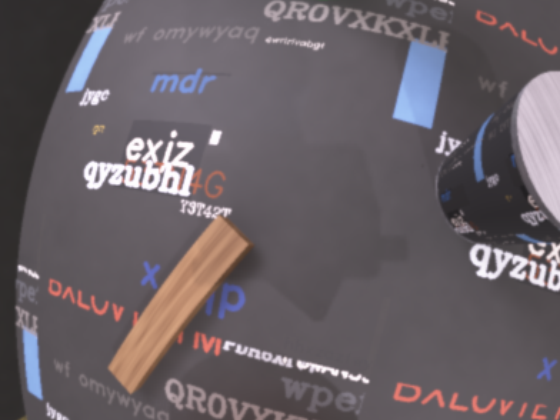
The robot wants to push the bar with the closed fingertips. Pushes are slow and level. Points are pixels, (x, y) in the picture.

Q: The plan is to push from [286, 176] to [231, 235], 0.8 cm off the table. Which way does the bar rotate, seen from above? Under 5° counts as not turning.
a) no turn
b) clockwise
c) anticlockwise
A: a
